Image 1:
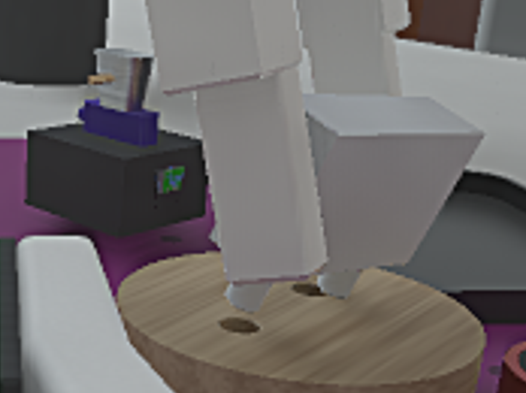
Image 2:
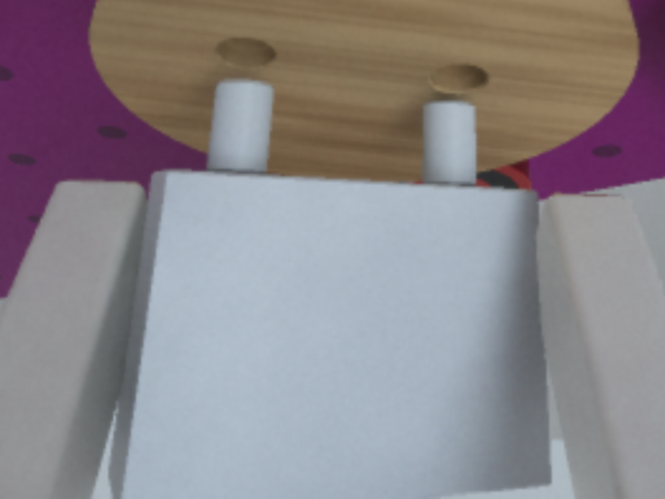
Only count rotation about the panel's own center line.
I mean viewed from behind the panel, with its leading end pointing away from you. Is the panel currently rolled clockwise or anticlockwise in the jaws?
clockwise
